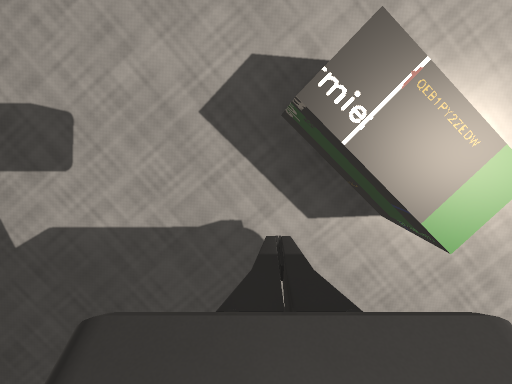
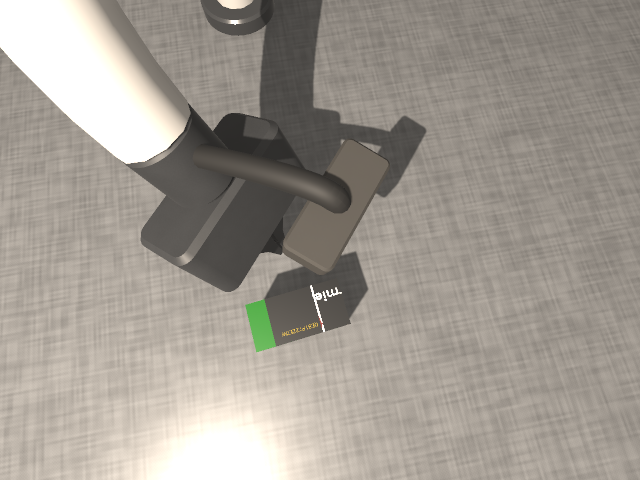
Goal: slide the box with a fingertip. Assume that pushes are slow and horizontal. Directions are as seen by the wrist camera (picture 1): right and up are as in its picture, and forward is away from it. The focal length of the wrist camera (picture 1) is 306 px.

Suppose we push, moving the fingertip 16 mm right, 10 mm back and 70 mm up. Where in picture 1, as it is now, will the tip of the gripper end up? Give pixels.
[317, 84]

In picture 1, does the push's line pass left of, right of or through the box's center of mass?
Left of it

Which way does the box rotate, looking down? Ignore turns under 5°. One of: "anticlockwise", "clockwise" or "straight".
clockwise

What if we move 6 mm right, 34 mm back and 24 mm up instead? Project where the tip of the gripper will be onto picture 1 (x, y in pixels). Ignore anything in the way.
[303, 191]

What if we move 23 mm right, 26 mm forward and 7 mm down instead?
[316, 247]

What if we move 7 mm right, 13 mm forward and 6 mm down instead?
[289, 249]
